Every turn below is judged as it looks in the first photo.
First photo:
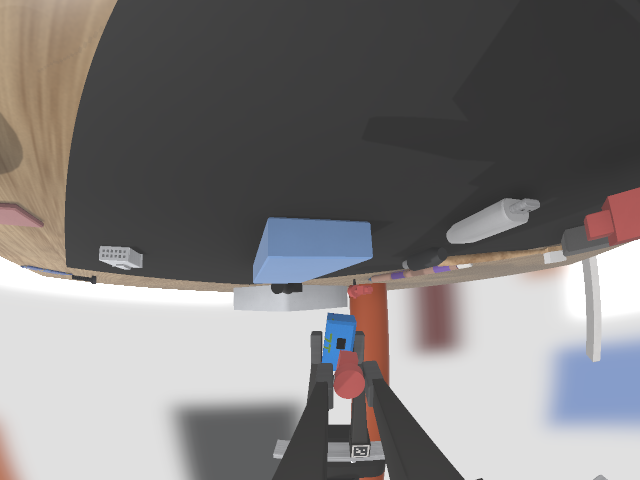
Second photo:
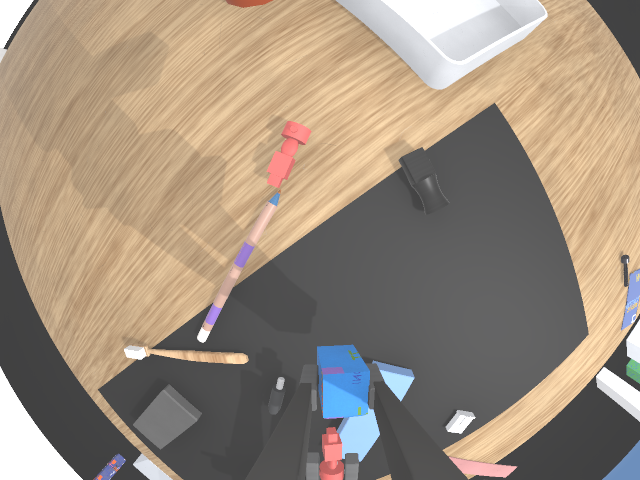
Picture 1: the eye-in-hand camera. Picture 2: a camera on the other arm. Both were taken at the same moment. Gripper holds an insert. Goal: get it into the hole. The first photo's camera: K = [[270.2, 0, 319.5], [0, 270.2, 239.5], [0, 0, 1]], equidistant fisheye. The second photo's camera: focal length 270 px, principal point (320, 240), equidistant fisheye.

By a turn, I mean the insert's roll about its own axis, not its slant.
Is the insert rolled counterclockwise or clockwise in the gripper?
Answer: Clockwise
